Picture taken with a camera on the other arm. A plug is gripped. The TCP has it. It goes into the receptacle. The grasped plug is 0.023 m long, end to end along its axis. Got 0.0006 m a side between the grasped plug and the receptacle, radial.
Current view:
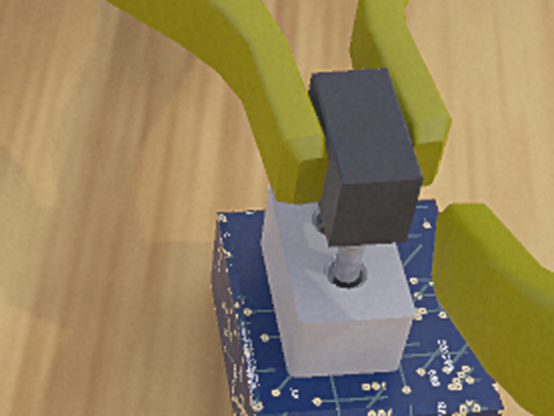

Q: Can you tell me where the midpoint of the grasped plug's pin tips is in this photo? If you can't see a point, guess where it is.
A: (339, 246)
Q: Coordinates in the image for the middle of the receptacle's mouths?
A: (339, 246)
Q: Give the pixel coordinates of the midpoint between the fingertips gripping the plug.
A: (367, 173)
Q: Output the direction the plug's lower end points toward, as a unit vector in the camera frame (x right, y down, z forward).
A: [0.05, 0.68, 0.73]
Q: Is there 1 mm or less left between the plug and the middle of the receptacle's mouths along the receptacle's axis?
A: Yes
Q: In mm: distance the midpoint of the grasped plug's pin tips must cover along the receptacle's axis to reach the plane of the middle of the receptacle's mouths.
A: 0.2 mm
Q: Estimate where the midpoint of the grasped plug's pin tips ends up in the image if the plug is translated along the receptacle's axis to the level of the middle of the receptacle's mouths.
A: (339, 247)
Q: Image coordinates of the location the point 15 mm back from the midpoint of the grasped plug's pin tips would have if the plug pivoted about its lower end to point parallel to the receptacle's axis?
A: (355, 170)
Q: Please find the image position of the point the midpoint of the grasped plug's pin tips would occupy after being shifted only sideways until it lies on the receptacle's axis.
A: (339, 245)
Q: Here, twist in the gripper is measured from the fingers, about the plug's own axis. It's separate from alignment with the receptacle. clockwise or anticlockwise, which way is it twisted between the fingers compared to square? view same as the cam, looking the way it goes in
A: clockwise
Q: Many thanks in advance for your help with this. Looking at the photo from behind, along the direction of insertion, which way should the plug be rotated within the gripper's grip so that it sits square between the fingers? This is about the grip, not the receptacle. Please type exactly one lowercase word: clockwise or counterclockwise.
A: counterclockwise
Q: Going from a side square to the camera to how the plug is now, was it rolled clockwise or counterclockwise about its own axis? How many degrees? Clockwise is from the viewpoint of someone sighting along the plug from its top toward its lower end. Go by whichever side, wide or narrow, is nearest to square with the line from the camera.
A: 21° counterclockwise
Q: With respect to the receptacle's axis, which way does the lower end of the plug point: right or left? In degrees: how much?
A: 0°
